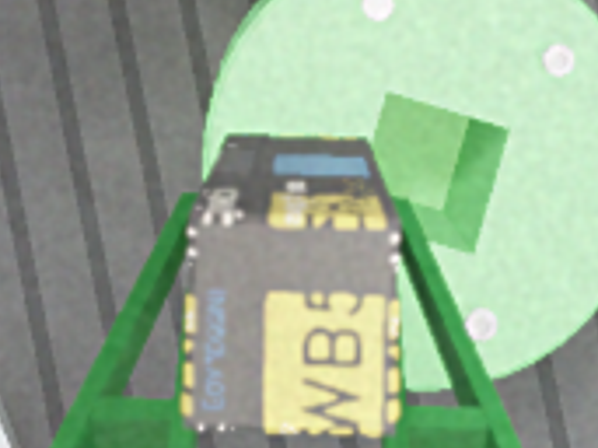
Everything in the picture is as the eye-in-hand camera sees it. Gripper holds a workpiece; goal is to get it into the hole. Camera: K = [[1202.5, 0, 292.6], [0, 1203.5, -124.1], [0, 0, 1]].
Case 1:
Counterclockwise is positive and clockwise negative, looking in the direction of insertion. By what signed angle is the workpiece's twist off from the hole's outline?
+16°

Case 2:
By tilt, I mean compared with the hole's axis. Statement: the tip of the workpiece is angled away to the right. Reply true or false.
true

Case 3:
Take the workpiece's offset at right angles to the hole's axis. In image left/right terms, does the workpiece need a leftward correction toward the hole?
No

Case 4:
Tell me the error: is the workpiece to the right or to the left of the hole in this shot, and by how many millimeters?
To the left, 18 millimeters
